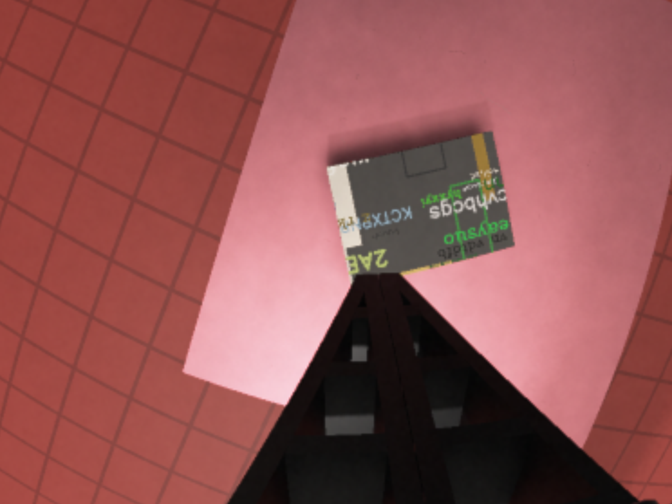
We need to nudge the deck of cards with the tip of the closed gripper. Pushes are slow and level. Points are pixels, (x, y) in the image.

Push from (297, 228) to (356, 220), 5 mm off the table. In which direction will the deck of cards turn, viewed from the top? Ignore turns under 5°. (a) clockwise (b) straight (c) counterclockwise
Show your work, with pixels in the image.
In the image, it goes mostly right.
The center of mass is at (421, 207).
The push's line passes through the center of mass.
Pushing right, through the center of mass, slides it with almost no turn.
Answer: b
